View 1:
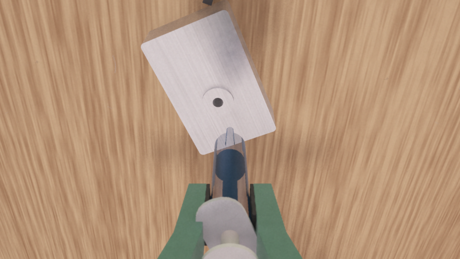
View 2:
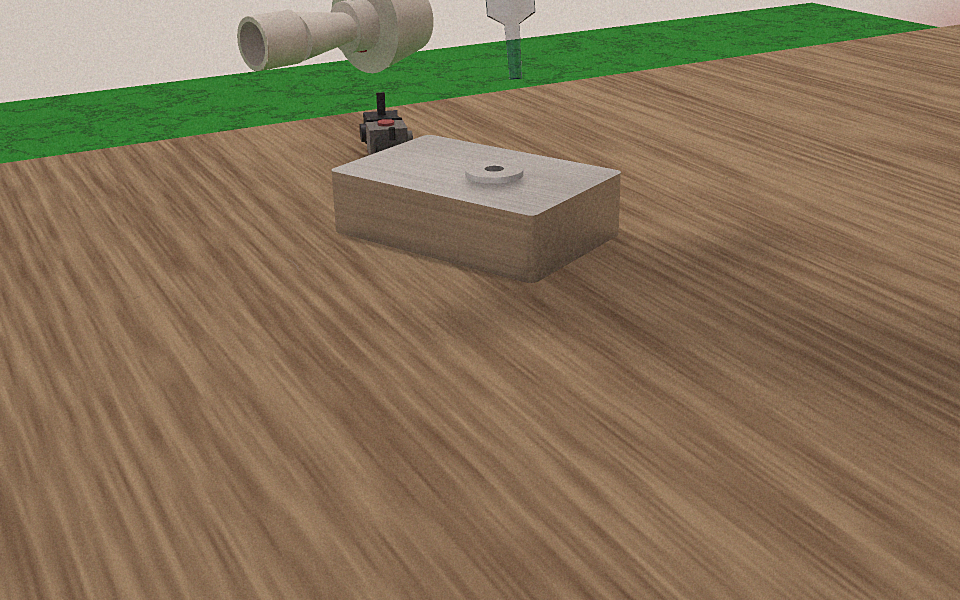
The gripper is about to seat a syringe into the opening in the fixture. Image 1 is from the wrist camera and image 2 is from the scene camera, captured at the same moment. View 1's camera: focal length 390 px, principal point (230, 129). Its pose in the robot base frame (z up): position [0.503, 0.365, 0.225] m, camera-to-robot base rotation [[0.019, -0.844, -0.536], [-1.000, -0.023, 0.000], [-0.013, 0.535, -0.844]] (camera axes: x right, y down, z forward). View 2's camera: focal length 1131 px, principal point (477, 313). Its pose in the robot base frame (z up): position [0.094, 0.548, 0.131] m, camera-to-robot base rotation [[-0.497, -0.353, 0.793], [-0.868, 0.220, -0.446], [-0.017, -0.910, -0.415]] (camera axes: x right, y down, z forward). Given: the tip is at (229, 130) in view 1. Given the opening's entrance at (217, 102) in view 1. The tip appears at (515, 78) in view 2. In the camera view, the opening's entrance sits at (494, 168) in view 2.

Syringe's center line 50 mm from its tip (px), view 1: (229, 179)
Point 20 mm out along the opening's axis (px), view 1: (216, 120)
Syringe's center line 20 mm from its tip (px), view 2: (511, 12)
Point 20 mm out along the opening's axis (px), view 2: (493, 106)
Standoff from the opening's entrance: 28.1 mm
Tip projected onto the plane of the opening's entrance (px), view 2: (516, 165)
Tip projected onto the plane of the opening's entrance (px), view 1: (230, 104)

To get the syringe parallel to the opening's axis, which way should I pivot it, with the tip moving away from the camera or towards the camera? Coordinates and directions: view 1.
Towards

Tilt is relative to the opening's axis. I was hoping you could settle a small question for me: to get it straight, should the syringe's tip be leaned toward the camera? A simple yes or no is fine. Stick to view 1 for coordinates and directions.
Yes

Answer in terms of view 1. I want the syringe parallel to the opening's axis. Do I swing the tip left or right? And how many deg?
0°

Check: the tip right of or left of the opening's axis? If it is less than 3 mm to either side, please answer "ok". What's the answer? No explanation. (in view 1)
Right

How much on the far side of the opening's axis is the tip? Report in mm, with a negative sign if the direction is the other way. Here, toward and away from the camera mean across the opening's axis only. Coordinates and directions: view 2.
2.8

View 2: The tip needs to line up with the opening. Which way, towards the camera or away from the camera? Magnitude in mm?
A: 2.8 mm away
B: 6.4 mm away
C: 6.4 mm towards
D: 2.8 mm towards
D
